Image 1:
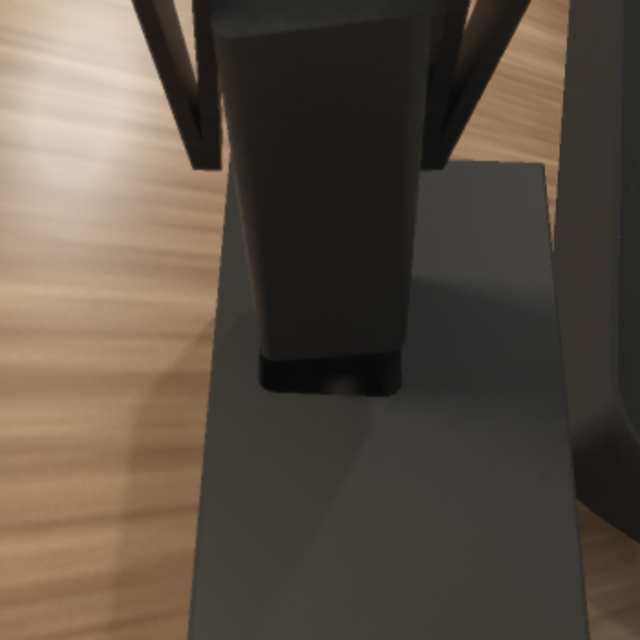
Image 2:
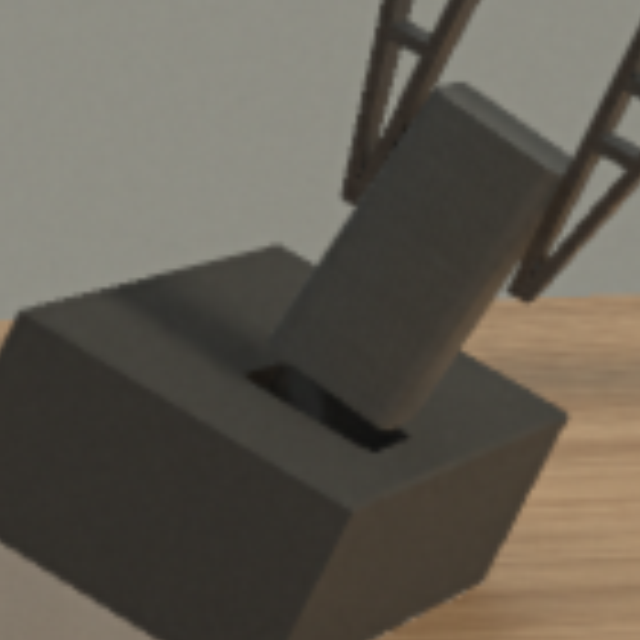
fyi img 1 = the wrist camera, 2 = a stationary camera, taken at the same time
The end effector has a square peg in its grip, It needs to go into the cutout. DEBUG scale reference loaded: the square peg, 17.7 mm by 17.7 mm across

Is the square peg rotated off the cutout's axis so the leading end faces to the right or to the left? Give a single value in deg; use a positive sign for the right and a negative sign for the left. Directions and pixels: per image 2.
-7
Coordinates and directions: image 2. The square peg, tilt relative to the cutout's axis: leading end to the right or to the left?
left
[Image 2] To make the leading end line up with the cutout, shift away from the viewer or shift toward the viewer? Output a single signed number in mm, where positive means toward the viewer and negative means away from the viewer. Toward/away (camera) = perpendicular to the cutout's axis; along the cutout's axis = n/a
-2.2
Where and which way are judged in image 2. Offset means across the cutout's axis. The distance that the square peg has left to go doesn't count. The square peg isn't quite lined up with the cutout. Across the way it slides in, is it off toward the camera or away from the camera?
toward
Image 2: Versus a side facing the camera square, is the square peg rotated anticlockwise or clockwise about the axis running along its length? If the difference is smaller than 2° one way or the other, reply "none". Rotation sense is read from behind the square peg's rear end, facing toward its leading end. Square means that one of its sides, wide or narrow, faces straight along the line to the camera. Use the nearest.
clockwise
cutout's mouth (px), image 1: [330, 337]
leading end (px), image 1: [331, 298]
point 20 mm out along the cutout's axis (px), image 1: [346, 192]
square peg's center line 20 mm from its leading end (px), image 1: [325, 143]
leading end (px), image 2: [340, 379]
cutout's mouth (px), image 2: [327, 406]
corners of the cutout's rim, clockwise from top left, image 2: [239, 375], [285, 360], [414, 436], [371, 454]
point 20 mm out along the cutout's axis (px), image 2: [402, 259]
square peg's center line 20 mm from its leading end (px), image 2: [433, 241]
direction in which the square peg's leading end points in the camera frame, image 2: [-0.53, 0.84, 0.15]
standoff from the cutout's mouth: 4.2 mm
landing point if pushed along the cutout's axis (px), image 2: [325, 410]
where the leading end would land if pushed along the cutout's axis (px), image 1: [328, 324]
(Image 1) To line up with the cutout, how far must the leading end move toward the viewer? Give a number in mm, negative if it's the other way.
2.1
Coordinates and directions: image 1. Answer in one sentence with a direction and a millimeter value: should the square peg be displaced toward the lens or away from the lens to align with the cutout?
It should be displaced 2.1 mm toward the lens.
